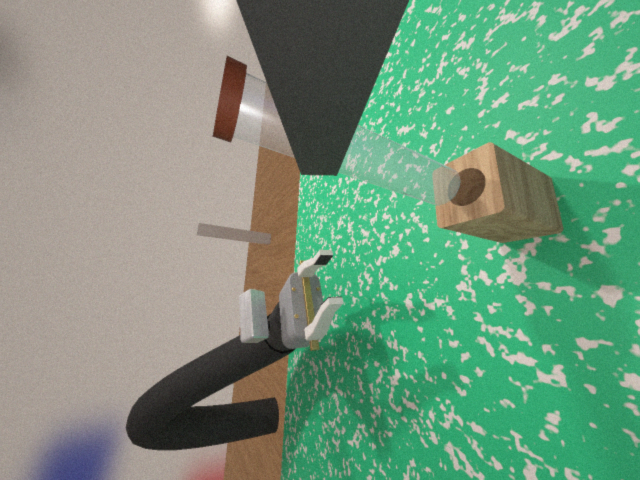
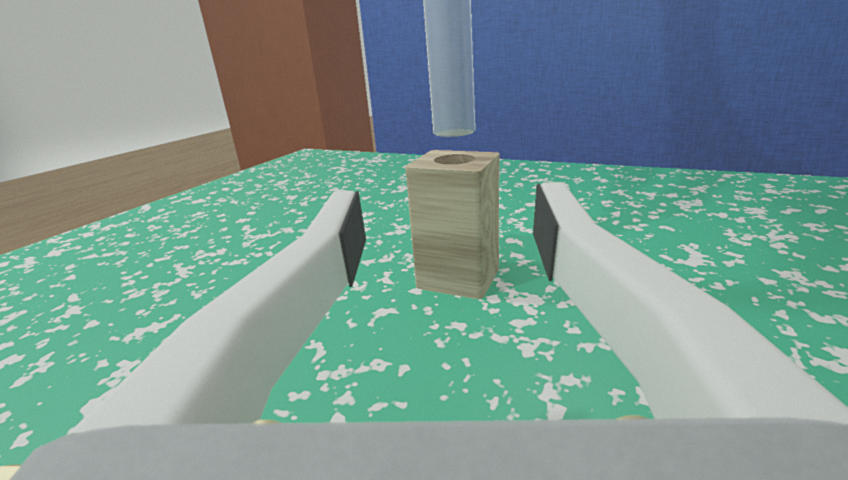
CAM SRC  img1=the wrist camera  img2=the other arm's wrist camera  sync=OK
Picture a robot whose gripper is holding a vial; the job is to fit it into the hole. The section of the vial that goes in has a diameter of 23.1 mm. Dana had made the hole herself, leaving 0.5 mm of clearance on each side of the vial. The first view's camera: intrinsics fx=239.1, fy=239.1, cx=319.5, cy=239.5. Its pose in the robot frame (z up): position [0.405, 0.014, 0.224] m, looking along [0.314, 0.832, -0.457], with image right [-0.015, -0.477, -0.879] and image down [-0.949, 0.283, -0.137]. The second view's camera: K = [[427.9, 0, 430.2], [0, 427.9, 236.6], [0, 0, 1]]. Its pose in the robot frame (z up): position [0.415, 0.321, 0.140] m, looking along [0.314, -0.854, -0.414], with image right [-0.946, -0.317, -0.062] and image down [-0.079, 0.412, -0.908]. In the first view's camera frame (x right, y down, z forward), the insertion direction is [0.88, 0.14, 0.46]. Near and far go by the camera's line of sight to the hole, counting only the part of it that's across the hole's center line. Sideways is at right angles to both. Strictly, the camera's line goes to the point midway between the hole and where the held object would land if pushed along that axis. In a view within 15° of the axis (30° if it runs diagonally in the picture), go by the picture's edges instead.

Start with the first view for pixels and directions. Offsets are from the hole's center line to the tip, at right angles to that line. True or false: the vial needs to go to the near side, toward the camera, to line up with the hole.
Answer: True

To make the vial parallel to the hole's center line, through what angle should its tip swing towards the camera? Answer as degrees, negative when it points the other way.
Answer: -0.7

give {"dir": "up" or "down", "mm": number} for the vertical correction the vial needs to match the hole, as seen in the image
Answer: {"dir": "up", "mm": 5}

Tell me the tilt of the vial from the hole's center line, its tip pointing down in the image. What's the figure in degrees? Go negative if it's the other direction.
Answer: +0.9

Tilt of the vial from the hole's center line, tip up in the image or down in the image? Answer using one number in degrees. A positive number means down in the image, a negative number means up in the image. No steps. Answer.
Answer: +0.9
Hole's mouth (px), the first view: [465, 187]
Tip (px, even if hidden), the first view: [442, 187]
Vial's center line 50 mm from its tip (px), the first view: [381, 162]
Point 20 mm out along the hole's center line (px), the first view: [445, 179]
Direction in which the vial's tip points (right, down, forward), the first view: [0.88, 0.16, 0.45]
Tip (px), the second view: [454, 132]
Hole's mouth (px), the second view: [454, 159]
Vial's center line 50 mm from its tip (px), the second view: [448, 32]
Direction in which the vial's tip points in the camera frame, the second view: [0.08, 0.91, 0.41]
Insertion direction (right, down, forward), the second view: [0.06, 0.91, 0.41]
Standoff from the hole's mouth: 16 mm
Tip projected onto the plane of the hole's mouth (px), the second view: [455, 161]
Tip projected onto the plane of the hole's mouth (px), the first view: [458, 193]
